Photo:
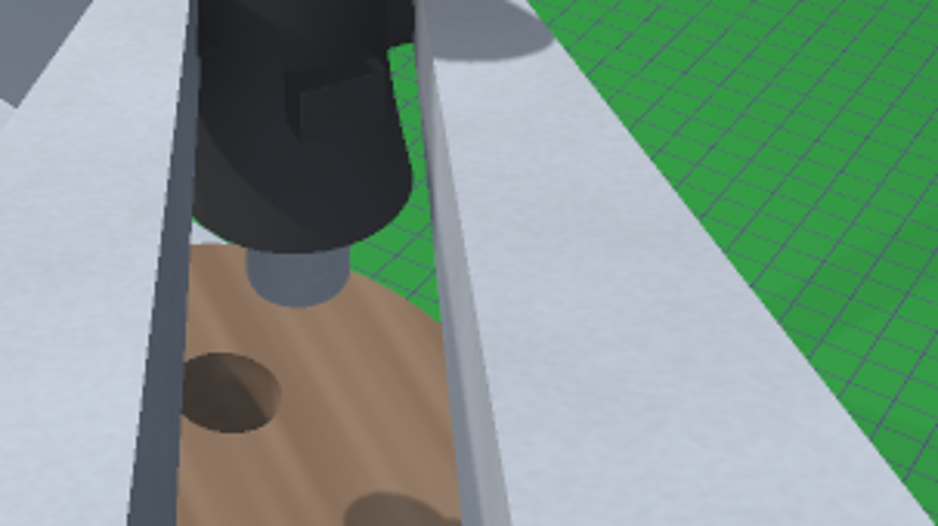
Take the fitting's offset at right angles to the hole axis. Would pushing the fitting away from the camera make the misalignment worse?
No
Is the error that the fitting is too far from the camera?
No
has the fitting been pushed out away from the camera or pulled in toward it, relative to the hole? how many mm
pulled in toward the camera, 1.8 mm
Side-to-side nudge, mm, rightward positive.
-4.7 mm
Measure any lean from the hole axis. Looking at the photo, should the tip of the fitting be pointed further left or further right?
It should be pointed further left.
